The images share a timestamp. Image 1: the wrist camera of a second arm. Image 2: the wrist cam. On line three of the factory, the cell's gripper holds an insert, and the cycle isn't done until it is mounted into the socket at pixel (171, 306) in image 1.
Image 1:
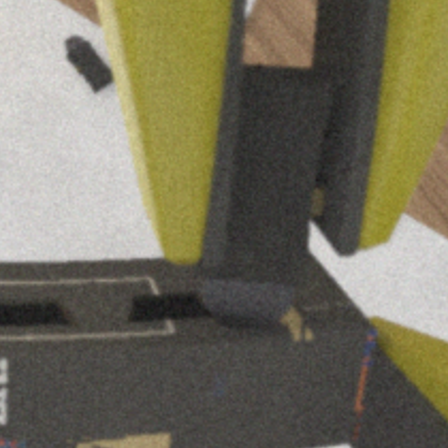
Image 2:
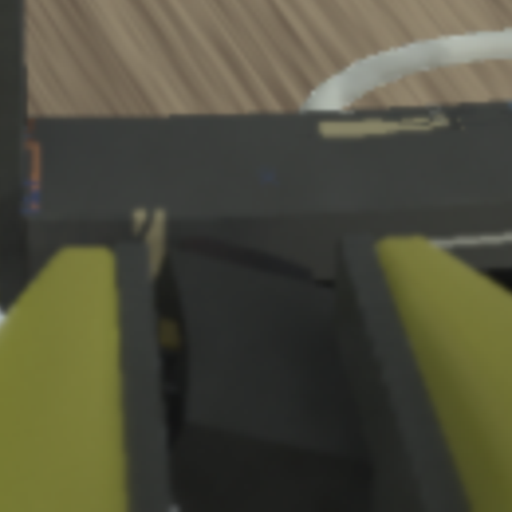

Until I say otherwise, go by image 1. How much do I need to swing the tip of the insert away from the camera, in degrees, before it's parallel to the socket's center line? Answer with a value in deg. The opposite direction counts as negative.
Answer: -4
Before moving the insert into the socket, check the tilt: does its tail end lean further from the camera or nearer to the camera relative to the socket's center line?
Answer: nearer
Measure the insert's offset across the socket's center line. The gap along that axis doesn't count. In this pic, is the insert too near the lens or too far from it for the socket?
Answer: Too near
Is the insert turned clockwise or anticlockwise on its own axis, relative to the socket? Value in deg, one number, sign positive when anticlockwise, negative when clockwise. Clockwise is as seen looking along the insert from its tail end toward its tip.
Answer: -19
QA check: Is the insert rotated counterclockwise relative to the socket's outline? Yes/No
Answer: No
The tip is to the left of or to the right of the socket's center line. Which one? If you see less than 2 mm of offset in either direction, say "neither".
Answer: right
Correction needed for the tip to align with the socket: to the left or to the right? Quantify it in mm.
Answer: left, 8.3 mm
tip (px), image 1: x=244, y=320
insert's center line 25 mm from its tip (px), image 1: x=270, y=108
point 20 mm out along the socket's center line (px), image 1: x=182, y=141
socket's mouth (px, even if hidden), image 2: x=324, y=317
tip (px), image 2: x=229, y=262
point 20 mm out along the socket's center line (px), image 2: x=367, y=482
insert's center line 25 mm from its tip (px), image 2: x=264, y=452
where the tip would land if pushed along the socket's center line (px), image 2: x=229, y=258
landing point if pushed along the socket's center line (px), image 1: x=244, y=324
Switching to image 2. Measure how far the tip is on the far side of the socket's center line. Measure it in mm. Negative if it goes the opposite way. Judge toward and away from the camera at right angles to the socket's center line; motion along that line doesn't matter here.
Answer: -6.9
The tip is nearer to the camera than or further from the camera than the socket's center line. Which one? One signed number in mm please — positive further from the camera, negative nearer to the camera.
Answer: -6.9
